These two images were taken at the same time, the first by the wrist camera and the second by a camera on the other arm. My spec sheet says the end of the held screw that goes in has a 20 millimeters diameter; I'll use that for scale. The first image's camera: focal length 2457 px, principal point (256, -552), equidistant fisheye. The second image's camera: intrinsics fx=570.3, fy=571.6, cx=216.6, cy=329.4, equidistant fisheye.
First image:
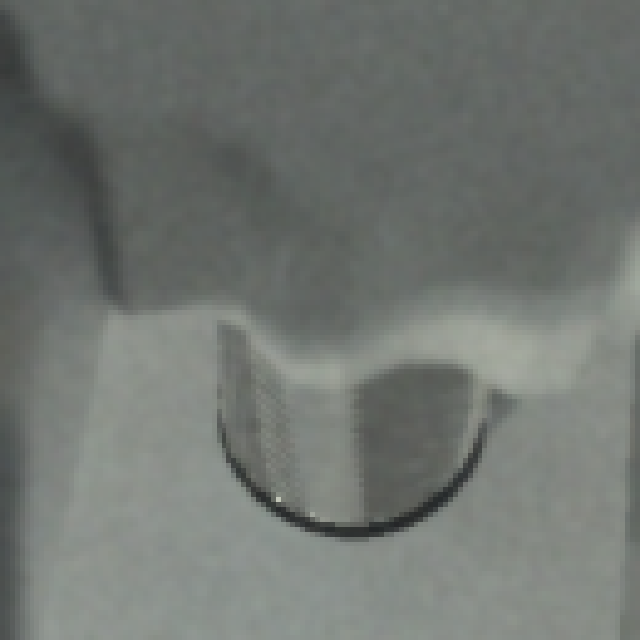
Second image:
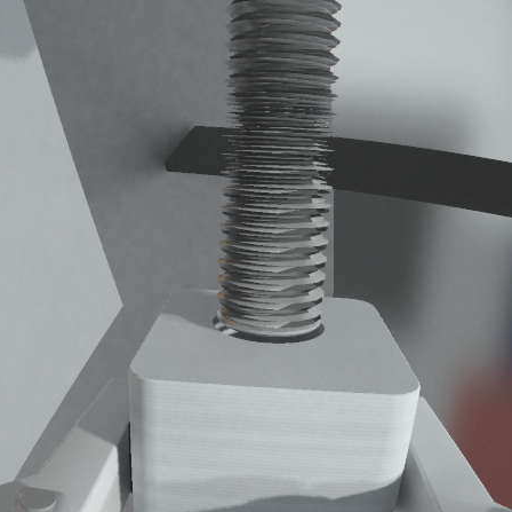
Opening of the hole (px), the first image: (353, 406)
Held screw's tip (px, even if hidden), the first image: (351, 403)
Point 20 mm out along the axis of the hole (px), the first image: (364, 337)
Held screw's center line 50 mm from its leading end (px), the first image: (385, 190)
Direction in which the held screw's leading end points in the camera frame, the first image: [0.00, 0.59, 0.80]
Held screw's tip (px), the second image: (268, 320)
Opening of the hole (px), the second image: (268, 323)
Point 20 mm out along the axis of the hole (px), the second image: (275, 215)
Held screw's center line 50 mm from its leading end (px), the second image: (282, 41)
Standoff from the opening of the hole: 0.7 mm
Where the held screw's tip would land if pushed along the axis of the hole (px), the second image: (268, 323)
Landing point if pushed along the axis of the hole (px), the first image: (351, 405)

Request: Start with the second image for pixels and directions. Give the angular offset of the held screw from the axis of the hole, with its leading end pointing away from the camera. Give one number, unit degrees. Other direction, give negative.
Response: 0.0
